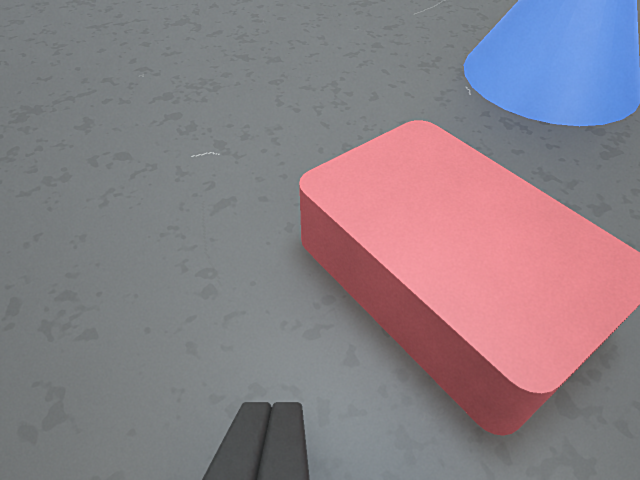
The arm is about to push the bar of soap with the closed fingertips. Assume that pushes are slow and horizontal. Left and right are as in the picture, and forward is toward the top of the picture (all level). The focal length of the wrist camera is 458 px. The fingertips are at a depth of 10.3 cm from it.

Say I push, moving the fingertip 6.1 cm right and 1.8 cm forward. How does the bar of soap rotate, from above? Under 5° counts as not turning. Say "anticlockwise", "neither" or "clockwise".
anticlockwise
